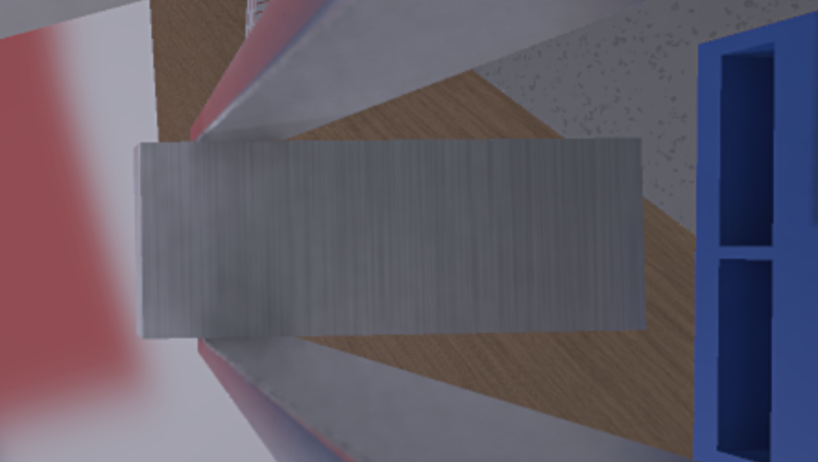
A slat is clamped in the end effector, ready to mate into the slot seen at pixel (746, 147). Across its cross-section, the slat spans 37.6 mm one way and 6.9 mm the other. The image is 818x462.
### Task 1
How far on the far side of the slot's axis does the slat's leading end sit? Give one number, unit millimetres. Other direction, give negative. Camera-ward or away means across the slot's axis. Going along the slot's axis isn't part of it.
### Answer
1

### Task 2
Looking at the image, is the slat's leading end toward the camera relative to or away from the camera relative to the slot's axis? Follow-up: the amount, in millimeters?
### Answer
1 mm away

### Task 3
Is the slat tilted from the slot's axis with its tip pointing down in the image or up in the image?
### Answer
up

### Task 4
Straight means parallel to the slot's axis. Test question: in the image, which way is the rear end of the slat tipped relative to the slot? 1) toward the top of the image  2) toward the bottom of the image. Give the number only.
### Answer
2

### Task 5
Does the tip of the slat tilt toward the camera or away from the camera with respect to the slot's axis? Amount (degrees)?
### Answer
3° toward

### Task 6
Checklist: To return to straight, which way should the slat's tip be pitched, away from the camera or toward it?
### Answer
The tip should be pitched 3° away from the camera.
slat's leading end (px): (628, 234)
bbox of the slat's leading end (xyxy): [610, 137, 647, 329]
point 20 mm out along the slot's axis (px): (655, 144)
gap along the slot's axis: 23 mm
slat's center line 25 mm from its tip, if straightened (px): (512, 231)
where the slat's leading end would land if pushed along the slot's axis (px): (728, 236)
